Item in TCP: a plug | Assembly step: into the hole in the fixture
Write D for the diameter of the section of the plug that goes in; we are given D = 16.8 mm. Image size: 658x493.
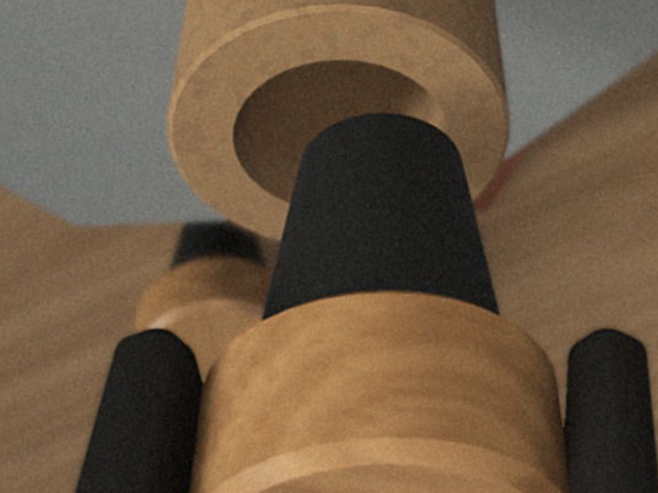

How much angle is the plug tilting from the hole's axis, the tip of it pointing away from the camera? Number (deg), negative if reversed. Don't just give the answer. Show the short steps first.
Tip at (381, 171)
20 mm back along its center line: (382, 388)
If it were straight, that would be at (385, 386)
The difference has a component of 2.0 px away from the camera
At about 8.72 px/mm, that's 2.0 / 8.72 = 0.2 mm
Its tail end leans asin(0.2 / 20) = 1° that way, so its tip points towards the camera
Answer: -1

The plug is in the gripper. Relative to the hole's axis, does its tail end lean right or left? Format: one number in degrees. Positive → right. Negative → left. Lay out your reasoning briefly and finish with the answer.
Tip at (381, 171)
20 mm back along its center line: (382, 388)
If it were straight, that would be at (385, 386)
The difference has a component of 3.4 px left
At about 14.96 px/mm, that's 3.4 / 14.96 = 0.2 mm
Its tail end leans asin(0.2 / 20) = 1° that way, so its tip points right
Answer: -1

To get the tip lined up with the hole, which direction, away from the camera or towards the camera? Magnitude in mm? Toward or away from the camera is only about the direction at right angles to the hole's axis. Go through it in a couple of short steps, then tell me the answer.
Tip at (381, 171), hole at (341, 140)
Gap along the axis ≈ 4.9 mm
Pushed straight in, it lands at (380, 128)
Its miss has a component of 11.6 px towards the camera
Scale that way ≈ 8.71 px/mm
Offset = 11.6 / 8.71 = 1.3 mm
Answer: 1.3 mm away

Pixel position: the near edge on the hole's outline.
(340, 59)

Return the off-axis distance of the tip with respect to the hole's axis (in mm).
3.5
